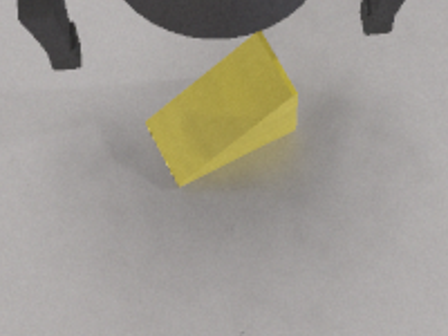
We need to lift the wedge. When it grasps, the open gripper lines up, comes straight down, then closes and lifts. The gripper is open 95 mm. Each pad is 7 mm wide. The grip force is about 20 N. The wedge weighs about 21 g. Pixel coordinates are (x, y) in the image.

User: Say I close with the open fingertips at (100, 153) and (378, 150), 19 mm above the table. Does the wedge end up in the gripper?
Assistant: No.
